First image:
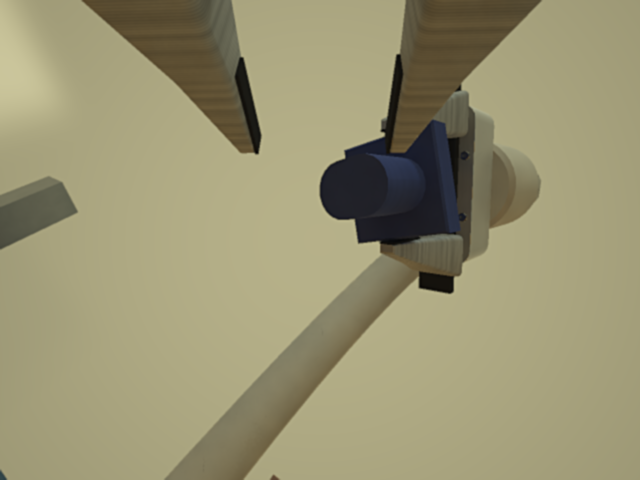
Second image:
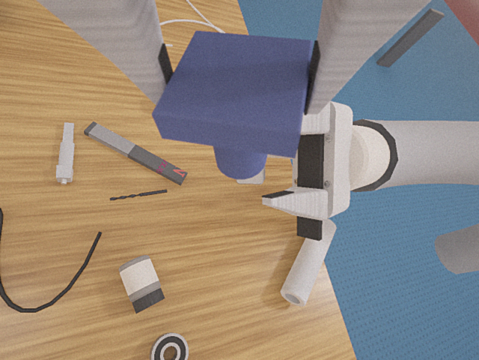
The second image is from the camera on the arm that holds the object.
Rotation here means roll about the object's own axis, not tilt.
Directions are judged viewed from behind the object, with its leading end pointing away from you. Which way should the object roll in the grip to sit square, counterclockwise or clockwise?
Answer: counterclockwise

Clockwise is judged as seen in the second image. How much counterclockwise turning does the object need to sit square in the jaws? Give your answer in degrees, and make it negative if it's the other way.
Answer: 10

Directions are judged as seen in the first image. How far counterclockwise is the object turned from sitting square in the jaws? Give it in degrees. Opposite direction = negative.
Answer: 10
